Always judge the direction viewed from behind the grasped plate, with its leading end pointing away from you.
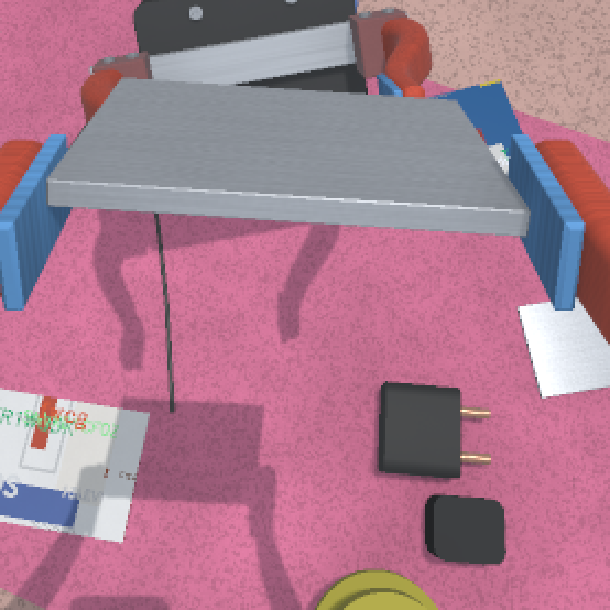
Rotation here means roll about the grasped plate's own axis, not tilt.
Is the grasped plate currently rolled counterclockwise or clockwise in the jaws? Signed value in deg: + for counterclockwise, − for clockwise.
-4
